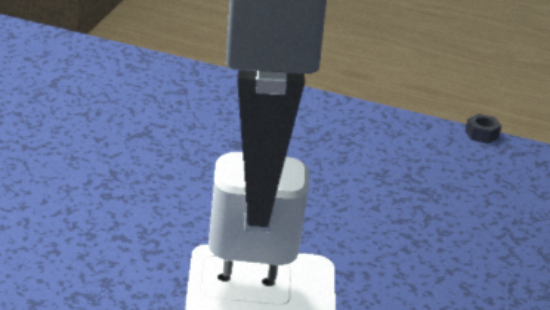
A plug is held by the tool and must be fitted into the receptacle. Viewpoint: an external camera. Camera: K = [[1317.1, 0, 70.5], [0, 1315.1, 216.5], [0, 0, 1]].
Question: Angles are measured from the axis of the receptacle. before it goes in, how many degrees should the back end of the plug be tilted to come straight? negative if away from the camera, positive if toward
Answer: -5°
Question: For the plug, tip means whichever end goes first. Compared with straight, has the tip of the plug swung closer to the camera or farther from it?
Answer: farther
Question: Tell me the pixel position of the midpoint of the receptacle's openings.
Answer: (246, 279)
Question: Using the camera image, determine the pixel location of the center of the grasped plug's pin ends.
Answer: (249, 276)
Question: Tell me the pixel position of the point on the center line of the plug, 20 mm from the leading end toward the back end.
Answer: (253, 240)
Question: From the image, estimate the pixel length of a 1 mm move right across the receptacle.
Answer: 2.4
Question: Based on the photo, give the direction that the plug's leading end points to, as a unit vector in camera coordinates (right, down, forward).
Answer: [0.00, 0.77, 0.64]
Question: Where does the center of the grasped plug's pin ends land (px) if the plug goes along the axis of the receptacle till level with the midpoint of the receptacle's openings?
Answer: (249, 279)
